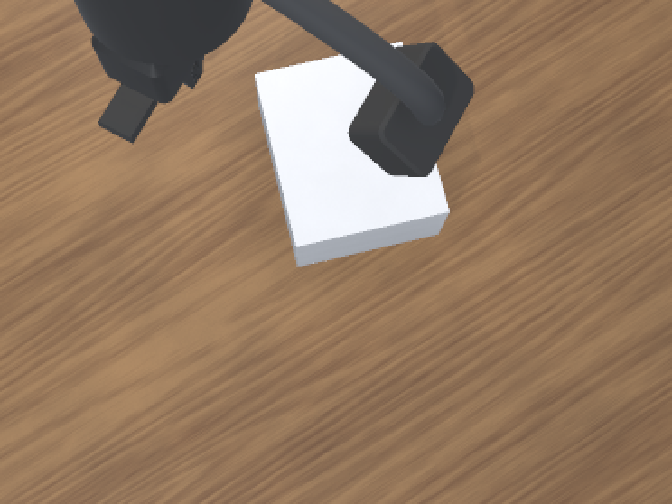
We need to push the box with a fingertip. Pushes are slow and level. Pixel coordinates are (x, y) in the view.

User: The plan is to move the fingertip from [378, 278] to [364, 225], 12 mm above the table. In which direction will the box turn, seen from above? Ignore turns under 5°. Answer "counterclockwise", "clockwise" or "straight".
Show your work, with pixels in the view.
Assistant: In the view, it goes mostly up.
The center of mass is at [348, 156]. Projected to the push's height, it's at [348, 162].
The push's line passes through the center of mass.
Pushing up, through the center of mass, slides it with almost no turn.
Answer: straight
